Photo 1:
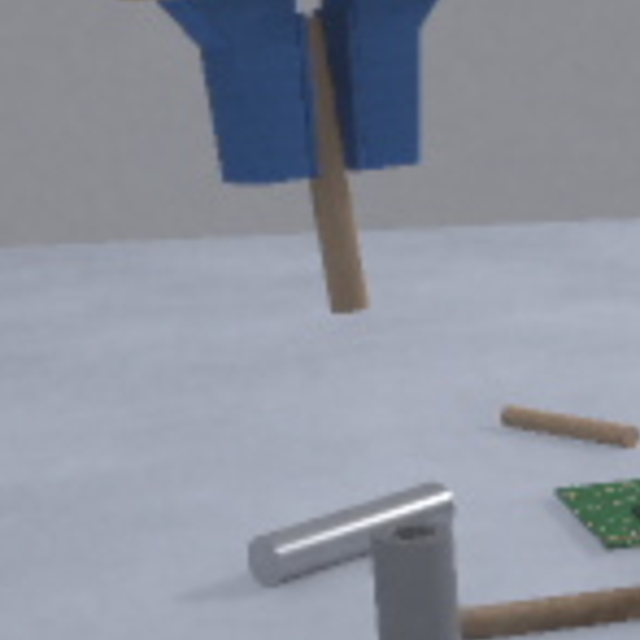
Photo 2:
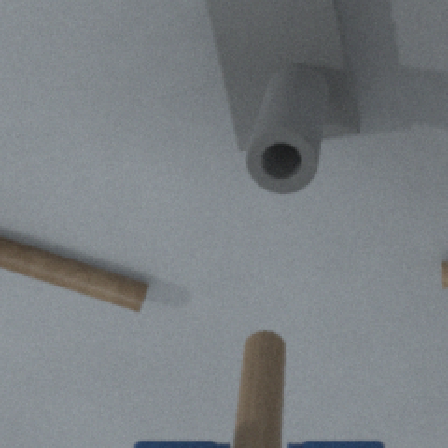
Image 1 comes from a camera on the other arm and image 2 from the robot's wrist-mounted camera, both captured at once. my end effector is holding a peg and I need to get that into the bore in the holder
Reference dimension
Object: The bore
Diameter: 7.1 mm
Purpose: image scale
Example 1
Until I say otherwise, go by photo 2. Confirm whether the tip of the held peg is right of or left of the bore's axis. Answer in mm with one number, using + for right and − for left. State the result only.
3.2

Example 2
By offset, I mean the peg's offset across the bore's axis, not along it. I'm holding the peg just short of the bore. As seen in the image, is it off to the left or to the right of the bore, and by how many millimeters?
To the right, 3.2 mm

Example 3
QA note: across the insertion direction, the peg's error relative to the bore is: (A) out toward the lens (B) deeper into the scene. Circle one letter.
B

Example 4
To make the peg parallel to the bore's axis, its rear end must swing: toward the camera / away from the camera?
Toward

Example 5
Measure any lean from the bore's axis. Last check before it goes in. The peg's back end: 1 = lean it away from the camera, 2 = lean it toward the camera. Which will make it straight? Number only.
2

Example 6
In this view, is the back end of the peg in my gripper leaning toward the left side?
No
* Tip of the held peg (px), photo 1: [349, 310]
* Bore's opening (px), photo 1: [411, 532]
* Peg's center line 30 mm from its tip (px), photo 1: [317, 120]
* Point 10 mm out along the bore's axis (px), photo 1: [407, 469]
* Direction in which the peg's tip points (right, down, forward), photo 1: [0.17, 0.97, 0.16]
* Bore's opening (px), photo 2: [281, 161]
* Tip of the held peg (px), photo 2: [264, 347]
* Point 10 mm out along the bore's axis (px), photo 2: [275, 188]
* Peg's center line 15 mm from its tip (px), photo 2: [258, 431]
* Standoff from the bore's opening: 33.8 mm
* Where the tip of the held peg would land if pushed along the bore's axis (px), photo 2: [287, 227]
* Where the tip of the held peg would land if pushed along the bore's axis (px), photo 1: [365, 516]

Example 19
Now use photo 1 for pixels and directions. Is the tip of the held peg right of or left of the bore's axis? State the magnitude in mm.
Left, 7.0 mm

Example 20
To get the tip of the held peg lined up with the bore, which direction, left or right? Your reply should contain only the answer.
Right
